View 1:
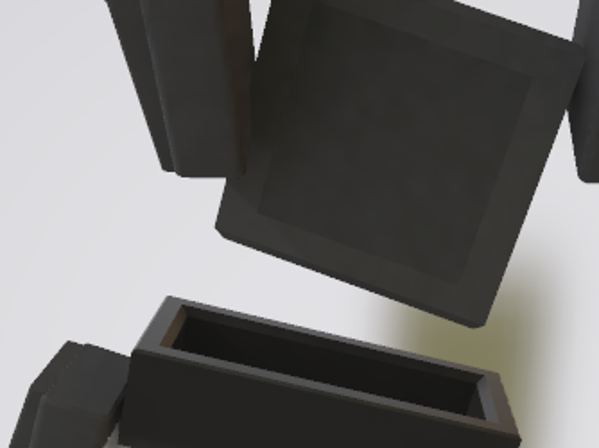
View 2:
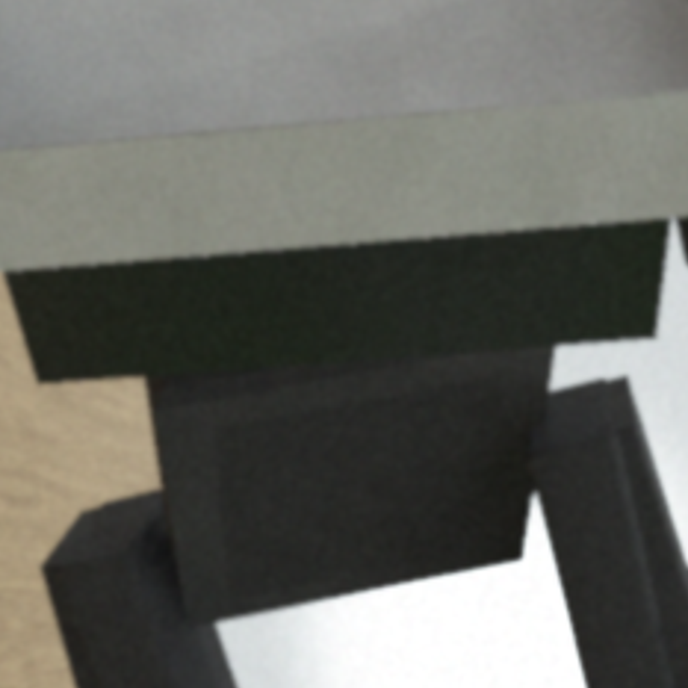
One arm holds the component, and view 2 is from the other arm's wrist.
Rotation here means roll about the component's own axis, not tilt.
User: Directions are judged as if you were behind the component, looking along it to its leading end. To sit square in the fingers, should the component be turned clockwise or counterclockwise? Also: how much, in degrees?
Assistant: counterclockwise, 11 degrees
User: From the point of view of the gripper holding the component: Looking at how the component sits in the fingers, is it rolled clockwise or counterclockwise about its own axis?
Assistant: clockwise
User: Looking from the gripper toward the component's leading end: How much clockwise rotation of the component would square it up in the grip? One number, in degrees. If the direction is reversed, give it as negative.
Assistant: -11
